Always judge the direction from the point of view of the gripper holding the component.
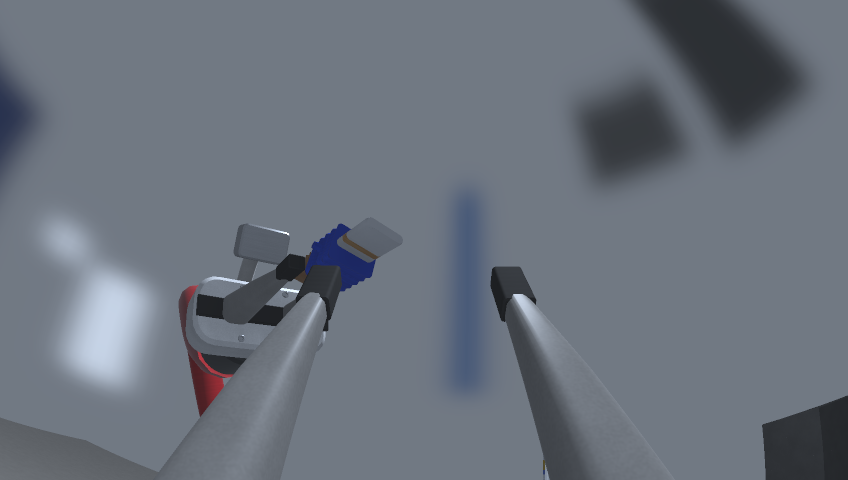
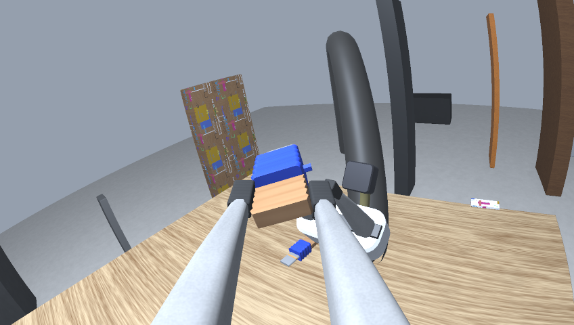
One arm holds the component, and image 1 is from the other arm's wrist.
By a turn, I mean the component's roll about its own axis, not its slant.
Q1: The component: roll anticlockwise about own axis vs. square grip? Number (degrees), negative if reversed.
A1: 18
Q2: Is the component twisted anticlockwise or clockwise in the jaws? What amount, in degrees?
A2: anticlockwise, 18°
